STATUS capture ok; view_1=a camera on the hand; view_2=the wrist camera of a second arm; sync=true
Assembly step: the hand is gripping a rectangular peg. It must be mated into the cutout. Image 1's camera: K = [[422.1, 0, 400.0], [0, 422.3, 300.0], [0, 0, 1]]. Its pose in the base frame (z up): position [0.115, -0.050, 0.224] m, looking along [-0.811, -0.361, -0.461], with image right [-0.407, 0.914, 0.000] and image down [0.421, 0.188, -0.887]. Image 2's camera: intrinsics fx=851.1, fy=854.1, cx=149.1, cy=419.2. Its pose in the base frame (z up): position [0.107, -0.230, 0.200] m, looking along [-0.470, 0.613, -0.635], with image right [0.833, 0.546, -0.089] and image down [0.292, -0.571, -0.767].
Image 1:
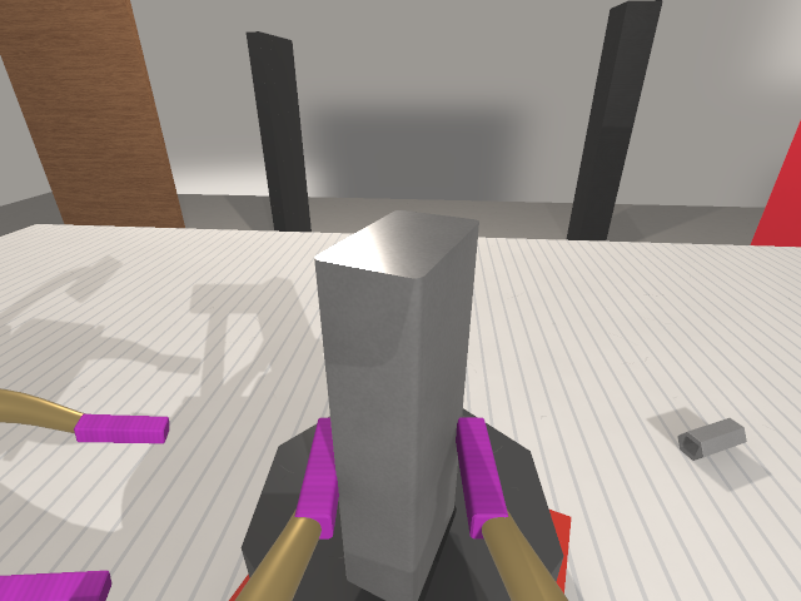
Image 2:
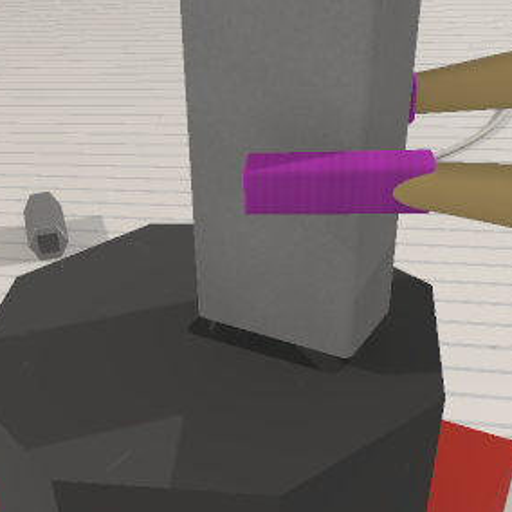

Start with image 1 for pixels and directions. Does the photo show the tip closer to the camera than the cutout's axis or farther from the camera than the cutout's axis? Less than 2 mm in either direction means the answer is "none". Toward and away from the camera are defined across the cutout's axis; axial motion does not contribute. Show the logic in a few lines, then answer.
Image 1: tip at [404, 539], cutout at [408, 540]
Image 2: tip at [292, 311], cutout at [280, 326]
Let g be the gap along the axis, d the offset away from image 1's camera, and s the offset to the right in image 1
s ≈ -1.3 mm
In image 1 it looks 0.4 mm out along the axis: 0.54 g + 0.84 d + 0.01 s = 0.4
In image 2 it looks 3.2 mm out along the axis: 0.83 g + 0.03 d + 0.55 s = 3.2
Solving: g = 4.8 mm, d = -2.6 mm
Answer: Closer
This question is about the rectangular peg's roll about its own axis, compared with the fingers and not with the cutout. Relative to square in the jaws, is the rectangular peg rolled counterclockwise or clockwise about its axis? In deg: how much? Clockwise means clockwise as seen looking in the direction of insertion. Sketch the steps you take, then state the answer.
Across its tip, its midline runs from [373, 525] to [436, 553]
Square in the fingers, that would run from [369, 539] to [438, 539]
So it's rolled about 25° clockwise
Answer: Clockwise, 25 deg
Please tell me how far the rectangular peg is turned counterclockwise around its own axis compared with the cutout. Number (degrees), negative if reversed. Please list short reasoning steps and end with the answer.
Across its tip, its midline runs from [373, 525] to [436, 553]
Matched to the cutout, that would run from [373, 526] to [436, 553]
So it's rolled about 1° clockwise
Answer: -1
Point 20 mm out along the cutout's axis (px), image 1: [408, 499]
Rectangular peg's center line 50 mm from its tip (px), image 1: [404, 419]
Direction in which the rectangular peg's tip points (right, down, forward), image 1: [0.00, 0.89, 0.46]
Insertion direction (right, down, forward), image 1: [0.00, 0.89, 0.46]
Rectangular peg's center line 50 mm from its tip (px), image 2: [297, 80]
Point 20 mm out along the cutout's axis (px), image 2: [281, 247]
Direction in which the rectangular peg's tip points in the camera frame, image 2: [0.09, 0.77, 0.64]
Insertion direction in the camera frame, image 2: [0.09, 0.77, 0.64]
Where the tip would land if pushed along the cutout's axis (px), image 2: [292, 329]
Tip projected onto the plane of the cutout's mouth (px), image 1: [404, 548]
